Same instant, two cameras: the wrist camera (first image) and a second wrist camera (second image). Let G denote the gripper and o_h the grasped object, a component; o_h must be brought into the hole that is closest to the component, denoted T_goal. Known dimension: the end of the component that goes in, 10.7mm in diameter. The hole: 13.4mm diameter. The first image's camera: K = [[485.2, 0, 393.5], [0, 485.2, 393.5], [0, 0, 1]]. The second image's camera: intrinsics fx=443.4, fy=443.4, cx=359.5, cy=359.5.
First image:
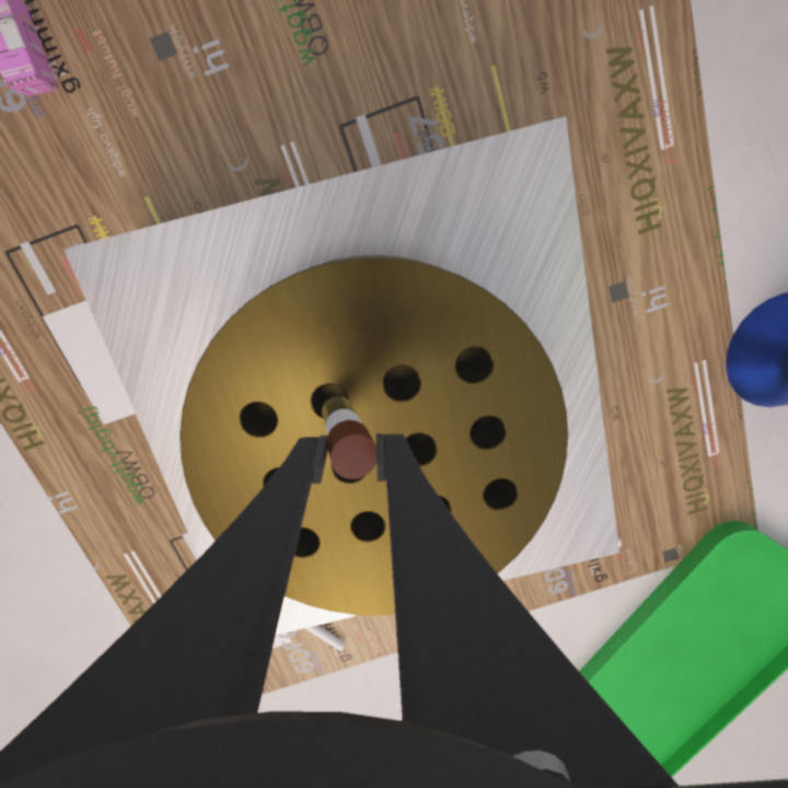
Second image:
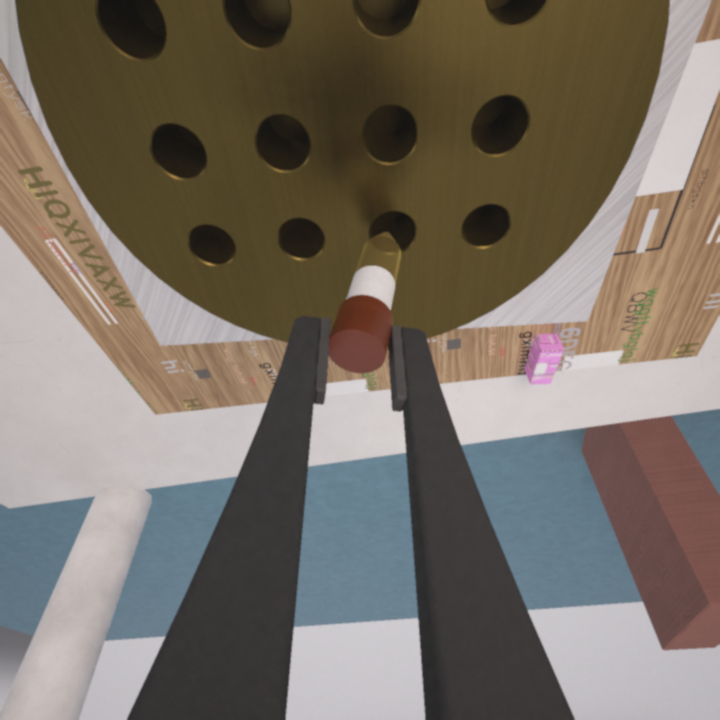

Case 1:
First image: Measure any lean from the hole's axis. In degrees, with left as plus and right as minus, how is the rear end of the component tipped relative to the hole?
-9°
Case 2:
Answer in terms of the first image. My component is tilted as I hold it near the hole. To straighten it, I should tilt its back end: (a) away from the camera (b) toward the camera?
a
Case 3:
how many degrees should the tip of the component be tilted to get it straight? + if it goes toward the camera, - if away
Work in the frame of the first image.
+3°
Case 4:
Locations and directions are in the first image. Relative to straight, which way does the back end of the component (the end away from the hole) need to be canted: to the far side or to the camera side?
Far side
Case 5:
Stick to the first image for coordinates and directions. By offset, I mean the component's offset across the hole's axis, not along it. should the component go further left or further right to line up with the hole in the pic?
further left
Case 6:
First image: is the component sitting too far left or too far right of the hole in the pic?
too far right
